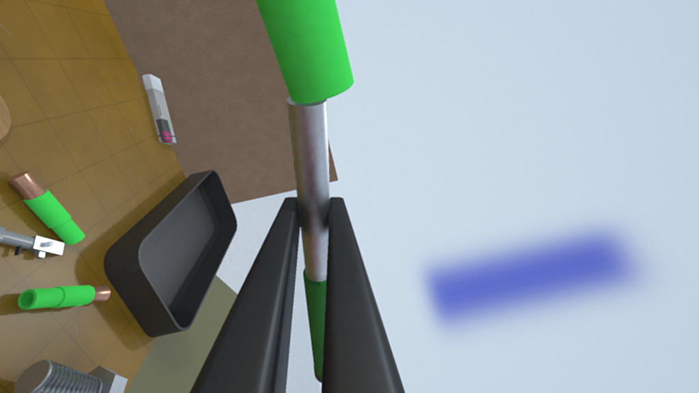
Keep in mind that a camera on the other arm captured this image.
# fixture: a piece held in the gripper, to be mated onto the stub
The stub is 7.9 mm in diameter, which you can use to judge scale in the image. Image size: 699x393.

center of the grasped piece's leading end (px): (322, 91)
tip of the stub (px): (306, 99)
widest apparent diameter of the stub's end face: 40 px
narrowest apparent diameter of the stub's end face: 13 px
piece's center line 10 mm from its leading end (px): (305, 32)
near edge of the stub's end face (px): (306, 106)
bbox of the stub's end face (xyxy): [286, 92, 326, 106]
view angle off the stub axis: 71.4°
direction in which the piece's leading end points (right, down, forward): [0.24, 0.79, 0.56]
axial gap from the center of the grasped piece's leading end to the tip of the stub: 2.4 mm
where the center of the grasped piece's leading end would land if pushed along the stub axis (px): (323, 103)

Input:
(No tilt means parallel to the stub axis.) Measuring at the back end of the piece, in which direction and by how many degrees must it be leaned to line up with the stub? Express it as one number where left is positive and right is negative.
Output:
-14.5°

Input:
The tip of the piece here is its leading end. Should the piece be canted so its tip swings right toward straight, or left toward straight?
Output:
Left

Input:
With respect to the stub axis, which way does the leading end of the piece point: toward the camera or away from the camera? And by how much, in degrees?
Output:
toward, 2.9°

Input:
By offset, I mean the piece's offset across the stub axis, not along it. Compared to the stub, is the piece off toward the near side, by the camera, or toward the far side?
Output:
Toward the near side, 2.6 mm.
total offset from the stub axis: 4.1 mm
